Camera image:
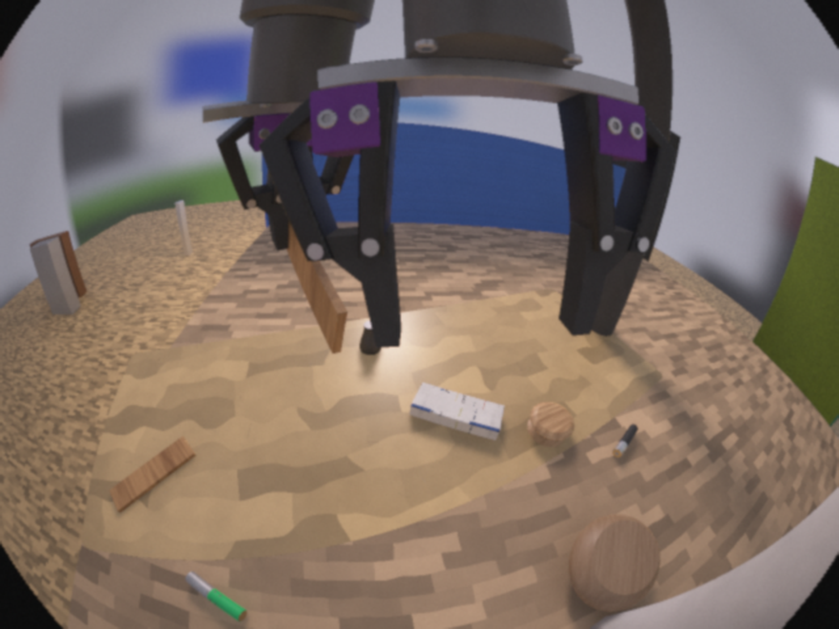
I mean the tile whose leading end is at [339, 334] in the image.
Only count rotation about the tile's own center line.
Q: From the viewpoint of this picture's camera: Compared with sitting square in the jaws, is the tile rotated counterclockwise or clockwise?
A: clockwise
